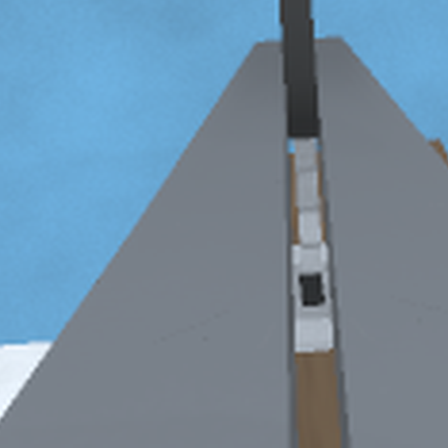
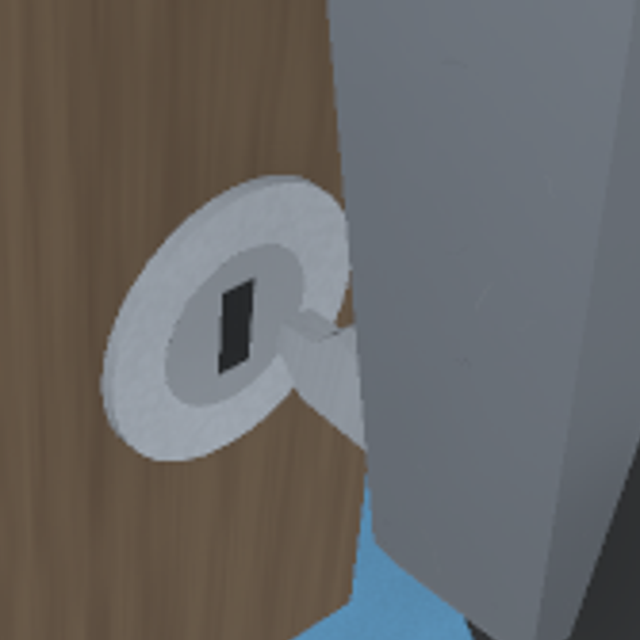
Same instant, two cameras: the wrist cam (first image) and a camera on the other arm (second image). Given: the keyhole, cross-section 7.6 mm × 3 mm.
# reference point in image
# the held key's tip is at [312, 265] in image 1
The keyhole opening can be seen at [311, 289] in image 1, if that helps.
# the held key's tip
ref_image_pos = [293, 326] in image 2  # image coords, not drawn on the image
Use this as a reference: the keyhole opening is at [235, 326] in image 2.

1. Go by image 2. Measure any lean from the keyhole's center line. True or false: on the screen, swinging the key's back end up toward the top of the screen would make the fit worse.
False

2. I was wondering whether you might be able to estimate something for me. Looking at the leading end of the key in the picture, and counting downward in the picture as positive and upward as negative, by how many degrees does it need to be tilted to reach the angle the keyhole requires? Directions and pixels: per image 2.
+3°

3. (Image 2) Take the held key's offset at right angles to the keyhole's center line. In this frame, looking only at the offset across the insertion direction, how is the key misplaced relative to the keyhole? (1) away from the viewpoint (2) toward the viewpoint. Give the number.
2

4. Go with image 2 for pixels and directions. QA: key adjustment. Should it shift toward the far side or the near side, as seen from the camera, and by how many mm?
Far side, 2.7 mm

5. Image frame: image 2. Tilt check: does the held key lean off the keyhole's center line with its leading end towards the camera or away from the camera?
Towards

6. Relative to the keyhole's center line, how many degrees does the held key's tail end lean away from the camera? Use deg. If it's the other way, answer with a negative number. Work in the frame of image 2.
+3
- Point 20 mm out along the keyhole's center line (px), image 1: [304, 148]
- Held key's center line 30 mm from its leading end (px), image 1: [298, 36]
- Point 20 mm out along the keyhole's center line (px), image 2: [439, 476]
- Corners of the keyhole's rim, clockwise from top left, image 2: [221, 293], [254, 276], [248, 358], [217, 376]
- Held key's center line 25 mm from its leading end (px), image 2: [566, 546]
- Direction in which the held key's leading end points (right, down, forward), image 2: [-0.64, -0.61, 0.47]
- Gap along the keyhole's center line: 5.6 mm
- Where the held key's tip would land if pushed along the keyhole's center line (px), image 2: [237, 286]
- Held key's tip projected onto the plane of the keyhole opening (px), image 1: [314, 305]
